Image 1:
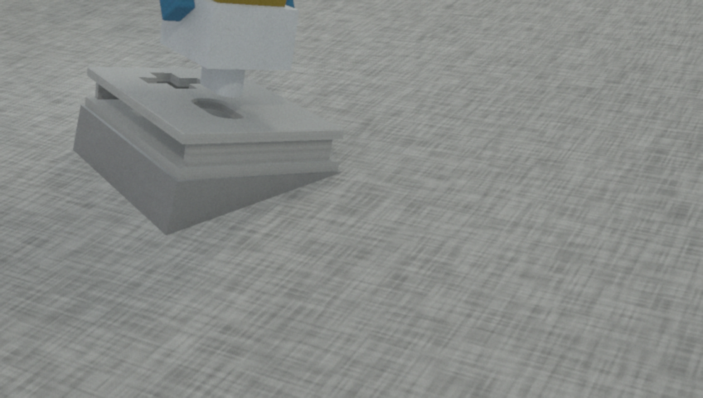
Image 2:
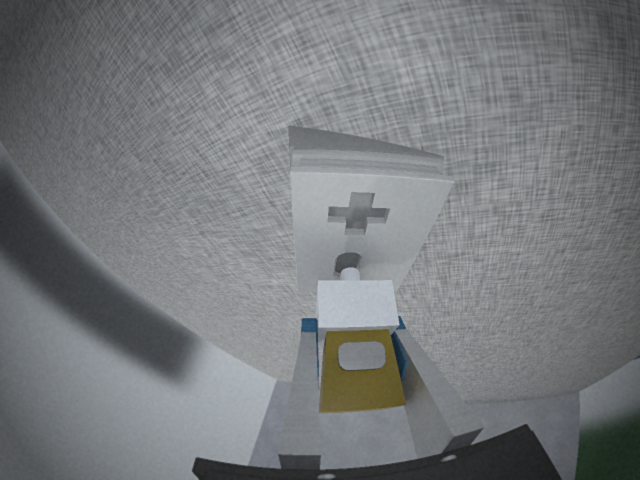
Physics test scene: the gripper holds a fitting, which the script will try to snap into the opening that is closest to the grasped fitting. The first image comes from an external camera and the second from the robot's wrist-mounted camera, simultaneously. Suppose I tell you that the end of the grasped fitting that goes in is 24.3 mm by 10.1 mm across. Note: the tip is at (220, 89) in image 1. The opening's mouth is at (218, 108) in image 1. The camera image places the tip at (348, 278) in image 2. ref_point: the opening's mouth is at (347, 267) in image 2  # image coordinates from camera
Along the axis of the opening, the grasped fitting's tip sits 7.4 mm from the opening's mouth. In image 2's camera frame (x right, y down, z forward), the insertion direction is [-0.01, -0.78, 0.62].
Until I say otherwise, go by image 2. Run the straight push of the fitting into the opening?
Yes. It's lined up and straight, so push it straight in.
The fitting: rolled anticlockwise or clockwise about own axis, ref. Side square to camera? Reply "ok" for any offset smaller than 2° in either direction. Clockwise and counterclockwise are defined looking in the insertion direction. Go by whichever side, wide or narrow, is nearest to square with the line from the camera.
clockwise
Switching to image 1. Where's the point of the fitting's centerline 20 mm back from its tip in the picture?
(226, 39)
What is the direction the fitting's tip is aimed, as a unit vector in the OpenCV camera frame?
[-0.15, 0.94, 0.32]
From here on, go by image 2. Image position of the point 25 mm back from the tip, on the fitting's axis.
(351, 320)
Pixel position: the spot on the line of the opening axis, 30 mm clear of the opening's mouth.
(351, 316)
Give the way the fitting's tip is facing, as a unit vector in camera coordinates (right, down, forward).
[-0.01, -0.78, 0.62]
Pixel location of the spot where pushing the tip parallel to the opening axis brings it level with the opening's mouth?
(347, 267)
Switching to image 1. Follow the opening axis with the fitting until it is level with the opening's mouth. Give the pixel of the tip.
(218, 108)
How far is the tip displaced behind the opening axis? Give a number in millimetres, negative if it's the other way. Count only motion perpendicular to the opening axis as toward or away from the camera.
0.0
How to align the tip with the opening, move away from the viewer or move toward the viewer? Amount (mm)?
0.0 mm
